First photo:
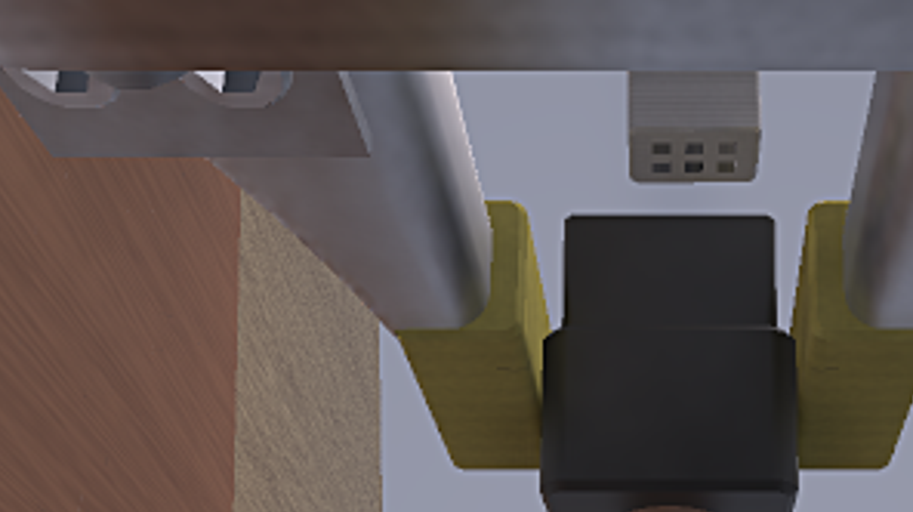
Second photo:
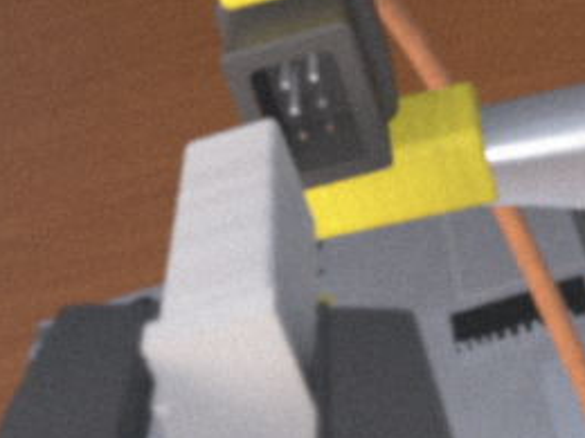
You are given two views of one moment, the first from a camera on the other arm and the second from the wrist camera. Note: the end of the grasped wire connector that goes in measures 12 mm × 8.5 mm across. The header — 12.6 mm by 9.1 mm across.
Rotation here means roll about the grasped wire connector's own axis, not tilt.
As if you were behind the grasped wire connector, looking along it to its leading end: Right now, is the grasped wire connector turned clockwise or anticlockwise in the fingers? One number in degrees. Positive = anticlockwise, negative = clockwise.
18.9
